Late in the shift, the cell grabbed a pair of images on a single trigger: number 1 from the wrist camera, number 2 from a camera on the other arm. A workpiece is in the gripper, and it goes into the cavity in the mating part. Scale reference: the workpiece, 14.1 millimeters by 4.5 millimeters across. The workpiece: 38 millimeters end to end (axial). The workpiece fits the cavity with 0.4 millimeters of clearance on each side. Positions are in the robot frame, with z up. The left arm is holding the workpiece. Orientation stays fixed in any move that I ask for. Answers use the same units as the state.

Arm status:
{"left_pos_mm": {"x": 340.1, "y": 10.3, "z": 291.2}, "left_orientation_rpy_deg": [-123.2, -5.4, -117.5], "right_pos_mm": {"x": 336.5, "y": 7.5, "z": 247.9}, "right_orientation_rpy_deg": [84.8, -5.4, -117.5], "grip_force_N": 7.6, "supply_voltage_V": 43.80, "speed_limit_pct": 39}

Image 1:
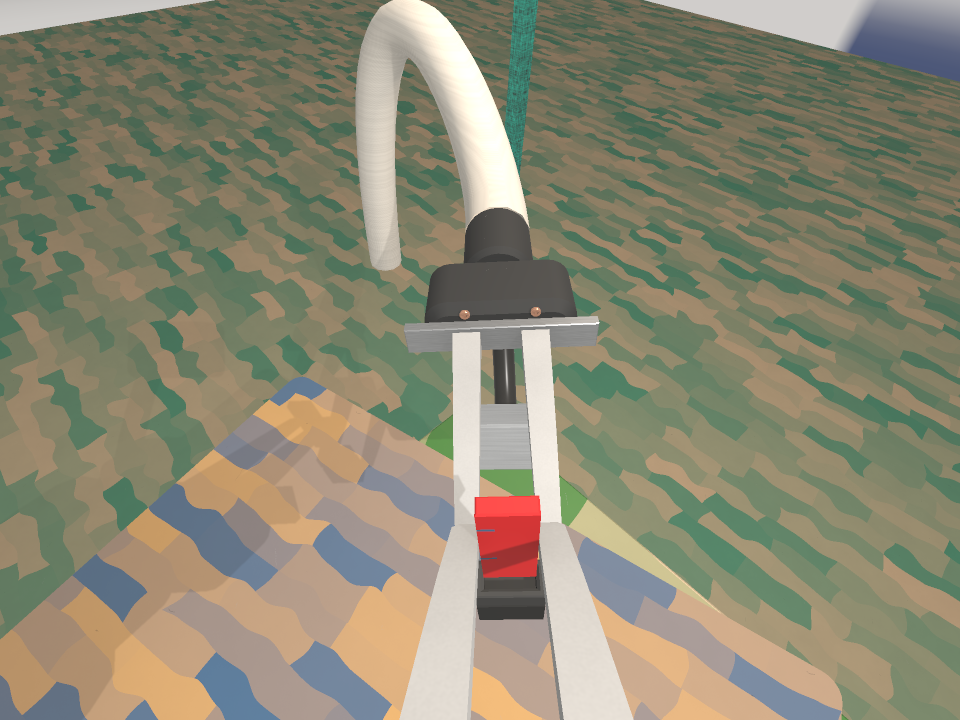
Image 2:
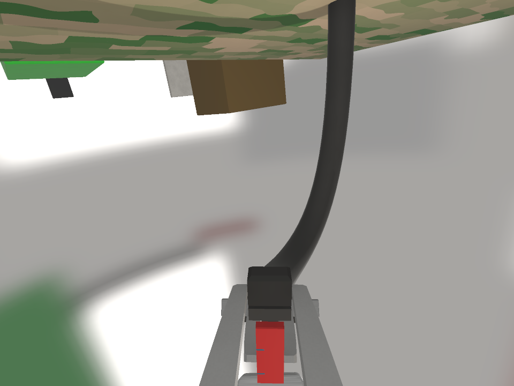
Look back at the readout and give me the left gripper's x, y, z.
{"x": 340.1, "y": 10.3, "z": 291.2}

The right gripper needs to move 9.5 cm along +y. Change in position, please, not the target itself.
{"x": 0.0, "y": 95.0, "z": 0.0}
